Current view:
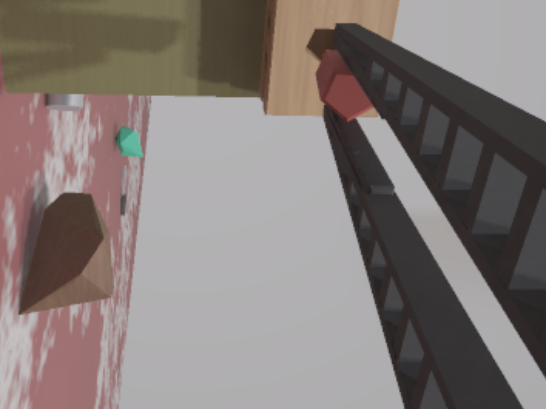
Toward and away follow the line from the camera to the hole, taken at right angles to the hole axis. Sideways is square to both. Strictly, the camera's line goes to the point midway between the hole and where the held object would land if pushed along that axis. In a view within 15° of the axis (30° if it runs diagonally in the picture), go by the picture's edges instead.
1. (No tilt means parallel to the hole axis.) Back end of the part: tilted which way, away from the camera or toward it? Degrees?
Toward the camera, 19°
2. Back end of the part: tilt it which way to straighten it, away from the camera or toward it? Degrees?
Away from the camera, 19°
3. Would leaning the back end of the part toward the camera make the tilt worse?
Yes
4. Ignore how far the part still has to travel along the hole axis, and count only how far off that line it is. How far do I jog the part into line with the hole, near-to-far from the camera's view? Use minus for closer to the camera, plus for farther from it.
+0.7 mm
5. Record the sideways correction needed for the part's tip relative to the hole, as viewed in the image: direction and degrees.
Left, 2°
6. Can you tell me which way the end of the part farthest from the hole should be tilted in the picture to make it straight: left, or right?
Right
